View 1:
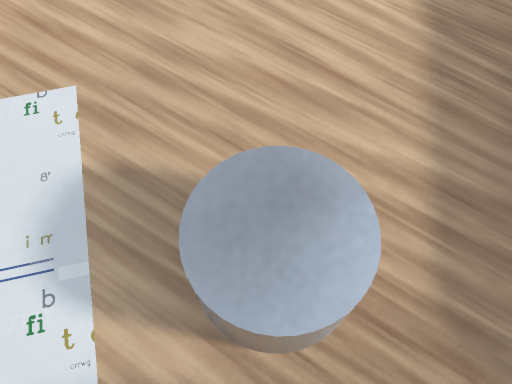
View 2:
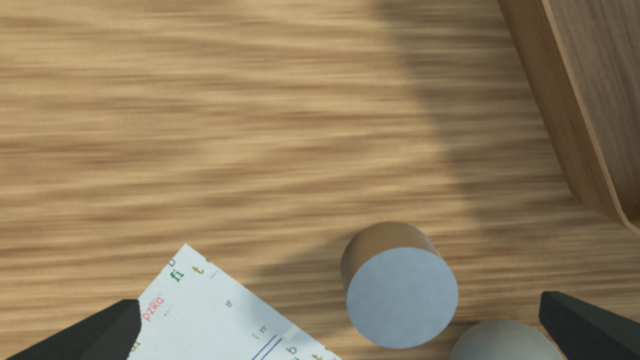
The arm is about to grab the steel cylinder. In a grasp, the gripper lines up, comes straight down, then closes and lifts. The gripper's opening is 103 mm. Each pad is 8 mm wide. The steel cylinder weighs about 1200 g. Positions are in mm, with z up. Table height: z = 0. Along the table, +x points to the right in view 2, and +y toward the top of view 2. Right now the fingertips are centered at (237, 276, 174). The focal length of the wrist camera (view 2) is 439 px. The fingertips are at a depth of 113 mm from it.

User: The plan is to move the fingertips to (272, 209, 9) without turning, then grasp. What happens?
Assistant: It's held firmly, and lifts cleanly.

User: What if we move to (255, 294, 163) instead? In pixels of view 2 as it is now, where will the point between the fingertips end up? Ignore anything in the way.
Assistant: (408, 226)
